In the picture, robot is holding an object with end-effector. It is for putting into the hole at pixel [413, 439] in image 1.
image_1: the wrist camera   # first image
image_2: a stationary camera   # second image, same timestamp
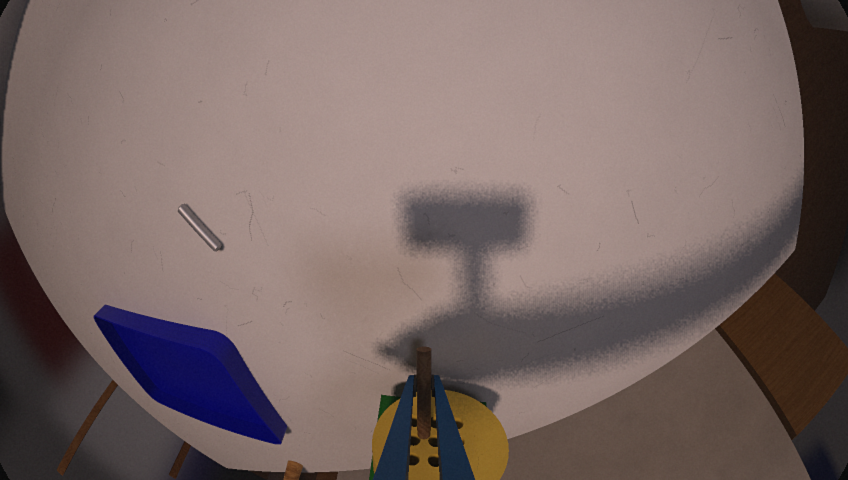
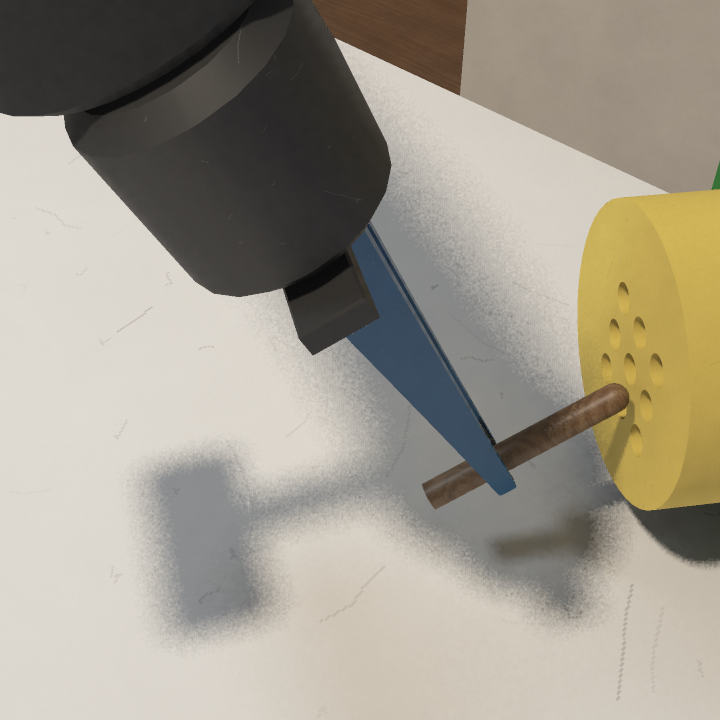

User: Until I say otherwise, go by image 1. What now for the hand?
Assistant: Tilt the object's back end 11° right and 26° towards the camera, pivoting on its tip. Move the object 6.2 mm left and 1.3 mm towards the camera. Then push it straight in.
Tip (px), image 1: (423, 438)
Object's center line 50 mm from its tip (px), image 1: (423, 367)
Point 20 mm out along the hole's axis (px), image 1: (416, 425)
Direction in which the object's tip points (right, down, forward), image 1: [0.00, 1.00, 0.00]
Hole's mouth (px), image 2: (646, 406)
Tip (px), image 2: (627, 390)
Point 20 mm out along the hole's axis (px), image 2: (572, 414)
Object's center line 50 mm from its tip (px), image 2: (464, 477)
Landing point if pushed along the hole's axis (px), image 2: (638, 389)
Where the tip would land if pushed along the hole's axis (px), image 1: (423, 439)
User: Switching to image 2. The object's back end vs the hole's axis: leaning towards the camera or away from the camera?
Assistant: Away
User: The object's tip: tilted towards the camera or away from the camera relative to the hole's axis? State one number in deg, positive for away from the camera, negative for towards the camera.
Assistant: -17
